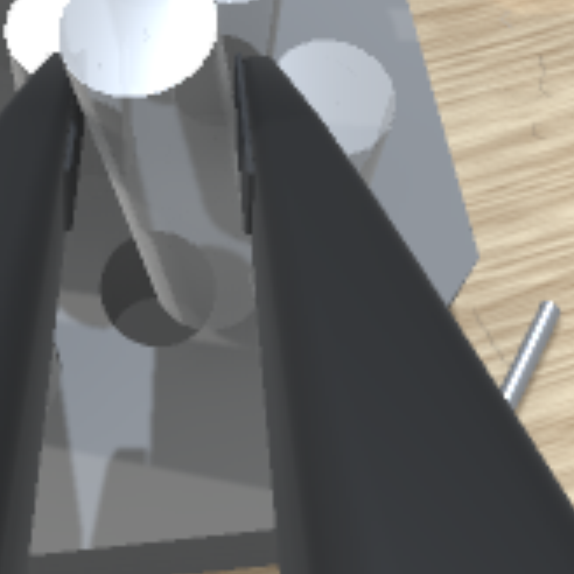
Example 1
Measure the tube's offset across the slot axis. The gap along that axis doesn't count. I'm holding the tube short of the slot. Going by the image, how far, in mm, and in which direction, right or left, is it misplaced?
9 mm, right

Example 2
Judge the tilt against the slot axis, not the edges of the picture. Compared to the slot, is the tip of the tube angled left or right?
Right.

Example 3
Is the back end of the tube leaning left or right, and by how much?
Left, 8°

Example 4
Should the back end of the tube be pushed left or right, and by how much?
Right, 8°

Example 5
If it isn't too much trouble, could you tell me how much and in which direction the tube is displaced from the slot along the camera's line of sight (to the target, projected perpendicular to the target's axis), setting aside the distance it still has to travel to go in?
1 mm away from the camera

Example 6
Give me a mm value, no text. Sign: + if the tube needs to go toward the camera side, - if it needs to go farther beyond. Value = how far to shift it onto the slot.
1
